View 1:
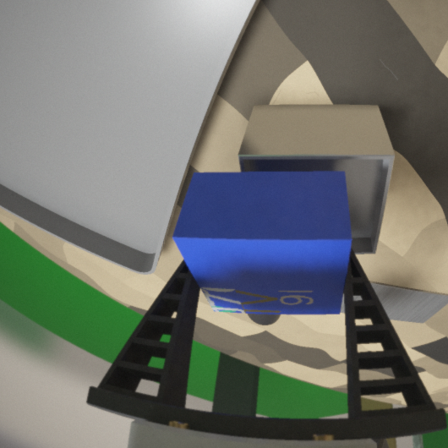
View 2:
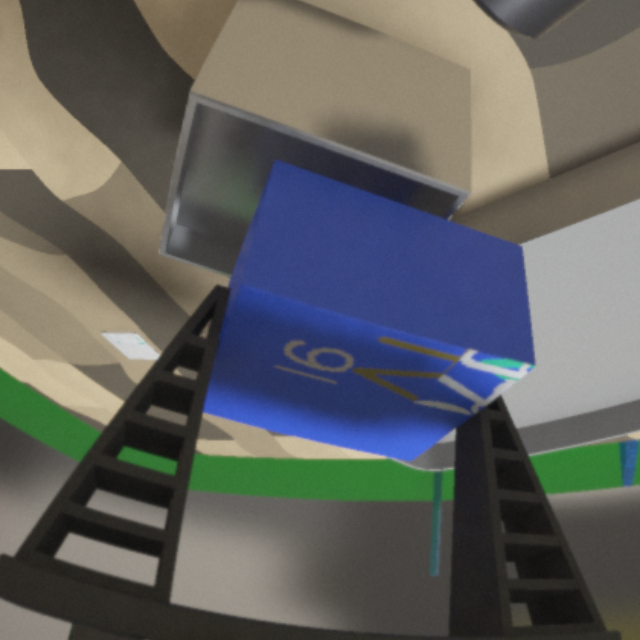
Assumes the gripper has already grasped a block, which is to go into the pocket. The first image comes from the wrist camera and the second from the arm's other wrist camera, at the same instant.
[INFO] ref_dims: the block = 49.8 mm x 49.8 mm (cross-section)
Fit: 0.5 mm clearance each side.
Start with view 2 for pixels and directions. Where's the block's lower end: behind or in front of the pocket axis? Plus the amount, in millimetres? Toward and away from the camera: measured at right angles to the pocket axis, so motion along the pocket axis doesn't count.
5.2 mm behind

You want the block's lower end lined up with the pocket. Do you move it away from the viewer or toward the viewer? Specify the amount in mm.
5.2 mm toward

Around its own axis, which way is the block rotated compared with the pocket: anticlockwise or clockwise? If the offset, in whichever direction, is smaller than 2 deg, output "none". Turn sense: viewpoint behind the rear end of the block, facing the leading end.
none

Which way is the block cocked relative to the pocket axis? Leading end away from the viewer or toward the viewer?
away
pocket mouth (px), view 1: (316, 212)
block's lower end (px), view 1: (273, 220)
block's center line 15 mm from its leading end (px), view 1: (270, 253)
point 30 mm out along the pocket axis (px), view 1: (316, 276)
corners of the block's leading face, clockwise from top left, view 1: (194, 171), (344, 170), (337, 256), (223, 255)
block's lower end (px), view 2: (357, 279)
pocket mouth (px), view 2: (292, 228)
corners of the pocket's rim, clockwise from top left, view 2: (196, 102), (459, 196), (362, 314), (164, 253)
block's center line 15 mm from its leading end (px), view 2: (350, 340)
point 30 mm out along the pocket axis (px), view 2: (265, 358)
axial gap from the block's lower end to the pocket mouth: 6.2 mm
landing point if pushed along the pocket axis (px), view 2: (360, 255)
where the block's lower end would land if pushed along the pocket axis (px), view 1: (275, 208)
